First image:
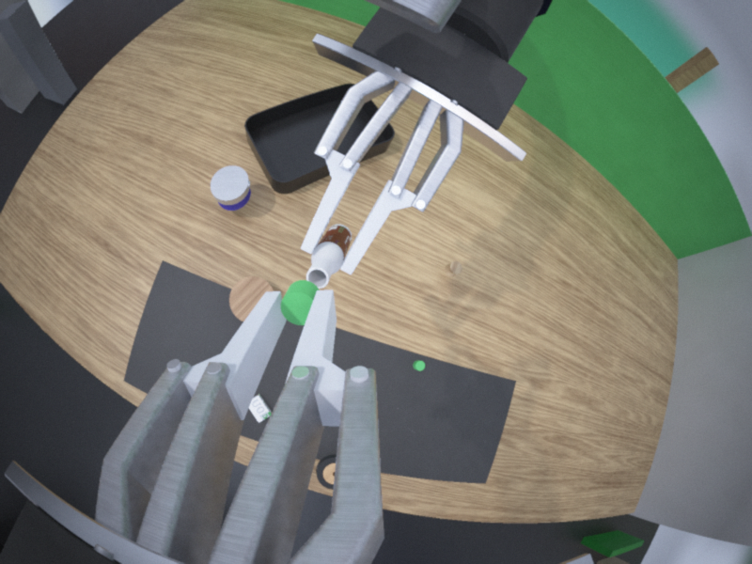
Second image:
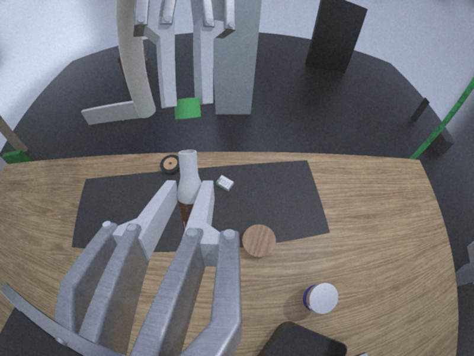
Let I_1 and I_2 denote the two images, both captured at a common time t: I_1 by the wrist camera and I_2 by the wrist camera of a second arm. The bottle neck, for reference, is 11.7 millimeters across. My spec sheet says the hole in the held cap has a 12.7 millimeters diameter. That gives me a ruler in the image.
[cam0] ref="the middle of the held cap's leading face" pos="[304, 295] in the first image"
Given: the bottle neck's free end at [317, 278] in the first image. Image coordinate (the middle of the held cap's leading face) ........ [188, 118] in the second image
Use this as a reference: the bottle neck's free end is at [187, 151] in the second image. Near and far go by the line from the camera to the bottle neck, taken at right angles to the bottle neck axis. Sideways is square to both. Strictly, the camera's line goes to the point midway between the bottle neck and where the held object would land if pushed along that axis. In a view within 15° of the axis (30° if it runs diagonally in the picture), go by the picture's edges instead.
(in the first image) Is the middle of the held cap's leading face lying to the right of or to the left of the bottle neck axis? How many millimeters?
left, 1.6 mm
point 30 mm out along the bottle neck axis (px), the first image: [303, 306]
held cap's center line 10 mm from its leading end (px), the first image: [299, 307]
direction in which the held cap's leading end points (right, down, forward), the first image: [-0.02, -0.42, 0.91]
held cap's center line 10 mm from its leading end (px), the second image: [187, 101]
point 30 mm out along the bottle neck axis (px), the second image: [185, 104]
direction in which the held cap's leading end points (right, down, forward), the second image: [0.04, 0.94, 0.34]
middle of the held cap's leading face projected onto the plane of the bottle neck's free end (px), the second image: [189, 151]
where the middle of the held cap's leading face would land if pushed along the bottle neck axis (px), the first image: [314, 277]

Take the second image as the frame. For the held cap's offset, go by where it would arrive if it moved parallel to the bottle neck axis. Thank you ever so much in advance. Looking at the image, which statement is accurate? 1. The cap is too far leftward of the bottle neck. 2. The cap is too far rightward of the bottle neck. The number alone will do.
2

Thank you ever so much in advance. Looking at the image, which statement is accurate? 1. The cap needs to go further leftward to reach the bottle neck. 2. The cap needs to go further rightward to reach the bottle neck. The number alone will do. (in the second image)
1
